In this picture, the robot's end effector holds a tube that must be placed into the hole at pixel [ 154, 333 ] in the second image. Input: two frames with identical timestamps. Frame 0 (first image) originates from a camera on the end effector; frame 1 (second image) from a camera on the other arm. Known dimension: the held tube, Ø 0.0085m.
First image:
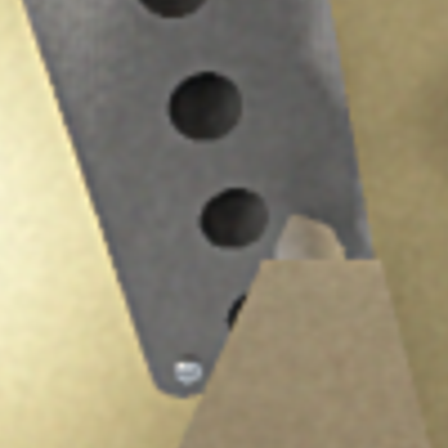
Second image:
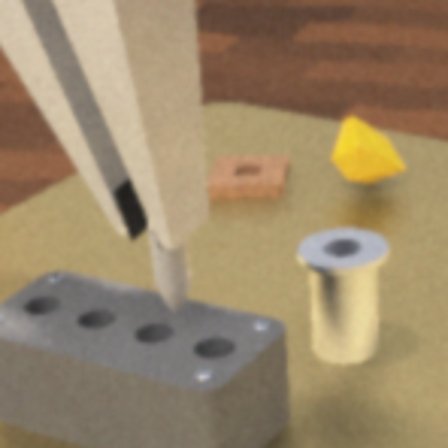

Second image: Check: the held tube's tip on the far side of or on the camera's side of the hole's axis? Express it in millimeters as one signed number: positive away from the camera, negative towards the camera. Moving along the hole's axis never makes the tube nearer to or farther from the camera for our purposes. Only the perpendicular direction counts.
5
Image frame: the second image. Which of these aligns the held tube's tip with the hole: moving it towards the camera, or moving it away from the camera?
Towards
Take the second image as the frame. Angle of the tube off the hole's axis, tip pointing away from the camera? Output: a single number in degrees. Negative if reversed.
2
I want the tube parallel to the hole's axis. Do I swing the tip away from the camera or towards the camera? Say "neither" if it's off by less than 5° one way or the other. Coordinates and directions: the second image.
neither
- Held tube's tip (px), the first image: (296, 221)
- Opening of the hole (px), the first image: (234, 219)
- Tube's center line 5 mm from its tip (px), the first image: (303, 239)
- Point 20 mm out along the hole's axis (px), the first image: (262, 297)
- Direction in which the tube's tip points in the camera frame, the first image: [-0.23, -0.56, 0.79]
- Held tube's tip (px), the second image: (176, 311)
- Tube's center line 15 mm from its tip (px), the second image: (170, 255)
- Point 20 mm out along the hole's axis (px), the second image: (145, 257)
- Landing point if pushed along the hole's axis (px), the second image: (177, 319)
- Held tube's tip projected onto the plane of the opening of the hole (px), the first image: (292, 213)
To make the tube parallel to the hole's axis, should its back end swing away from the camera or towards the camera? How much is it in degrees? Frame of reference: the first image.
0°
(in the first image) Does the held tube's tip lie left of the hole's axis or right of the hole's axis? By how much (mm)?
Right, 8 mm
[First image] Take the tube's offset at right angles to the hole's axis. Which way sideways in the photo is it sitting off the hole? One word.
right
